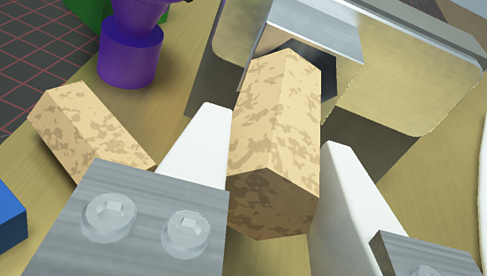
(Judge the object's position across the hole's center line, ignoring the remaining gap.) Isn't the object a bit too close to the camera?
No
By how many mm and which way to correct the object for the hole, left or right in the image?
3.7 mm right
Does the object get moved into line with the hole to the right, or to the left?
right
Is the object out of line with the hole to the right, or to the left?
left
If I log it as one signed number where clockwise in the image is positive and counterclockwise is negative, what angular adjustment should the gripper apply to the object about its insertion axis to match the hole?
-14°
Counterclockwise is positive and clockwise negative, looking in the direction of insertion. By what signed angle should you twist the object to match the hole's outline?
+14°
